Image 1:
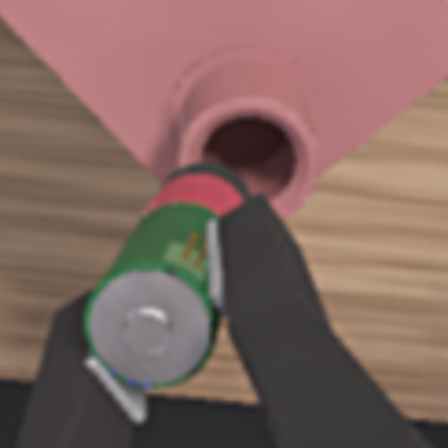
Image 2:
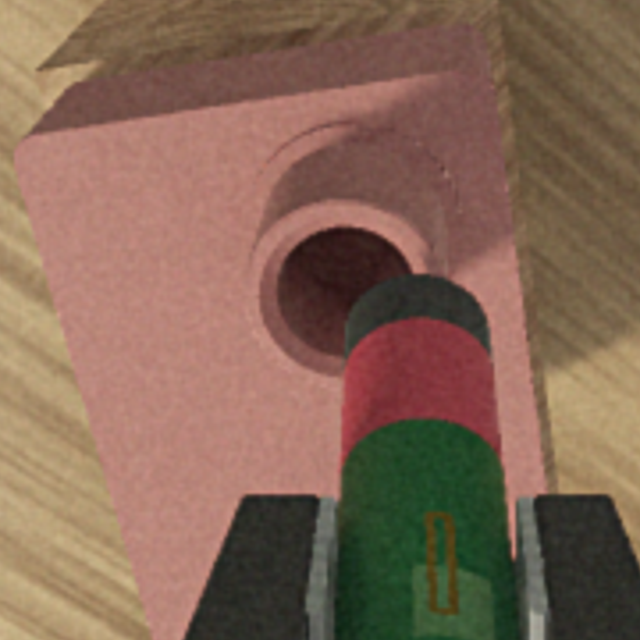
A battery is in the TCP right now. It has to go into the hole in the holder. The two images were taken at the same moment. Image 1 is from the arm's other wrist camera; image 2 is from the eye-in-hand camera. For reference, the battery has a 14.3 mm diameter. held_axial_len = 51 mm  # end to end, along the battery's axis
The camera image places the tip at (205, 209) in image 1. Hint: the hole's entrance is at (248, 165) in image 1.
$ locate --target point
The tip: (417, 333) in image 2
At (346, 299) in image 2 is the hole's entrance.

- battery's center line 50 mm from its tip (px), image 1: (149, 328)
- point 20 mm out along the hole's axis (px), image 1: (252, 219)
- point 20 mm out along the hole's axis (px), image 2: (336, 381)
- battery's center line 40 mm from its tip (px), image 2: (426, 623)
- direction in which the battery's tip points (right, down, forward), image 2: [-0.02, -0.63, 0.78]
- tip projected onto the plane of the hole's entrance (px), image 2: (417, 302)
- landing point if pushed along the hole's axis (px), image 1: (205, 188)
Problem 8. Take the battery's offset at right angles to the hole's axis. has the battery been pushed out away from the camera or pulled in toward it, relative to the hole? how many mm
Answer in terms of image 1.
pushed out away from the camera, 3.4 mm
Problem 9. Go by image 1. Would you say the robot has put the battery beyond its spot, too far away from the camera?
Yes
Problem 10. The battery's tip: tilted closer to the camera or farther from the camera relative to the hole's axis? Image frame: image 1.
farther
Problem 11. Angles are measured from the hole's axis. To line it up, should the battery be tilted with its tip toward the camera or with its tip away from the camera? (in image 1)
Tilt it 9° with its tip toward the camera.
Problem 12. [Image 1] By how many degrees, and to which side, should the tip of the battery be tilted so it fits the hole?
6° to the left
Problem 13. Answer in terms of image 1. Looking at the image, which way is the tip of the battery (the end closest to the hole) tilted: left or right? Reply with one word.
right
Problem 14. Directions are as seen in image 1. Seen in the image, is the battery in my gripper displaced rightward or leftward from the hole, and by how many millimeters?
Leftward, 6.6 mm
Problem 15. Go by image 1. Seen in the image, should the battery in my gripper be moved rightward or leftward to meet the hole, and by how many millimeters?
Rightward, 6.6 mm
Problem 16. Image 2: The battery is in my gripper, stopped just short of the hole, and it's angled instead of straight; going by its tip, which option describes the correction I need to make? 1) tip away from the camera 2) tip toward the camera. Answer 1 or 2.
1
